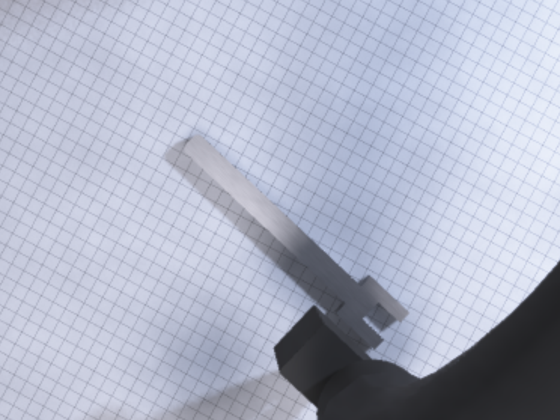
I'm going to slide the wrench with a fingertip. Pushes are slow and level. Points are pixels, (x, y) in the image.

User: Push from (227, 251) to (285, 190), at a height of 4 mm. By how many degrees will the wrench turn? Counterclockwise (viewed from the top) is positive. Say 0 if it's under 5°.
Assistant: -22
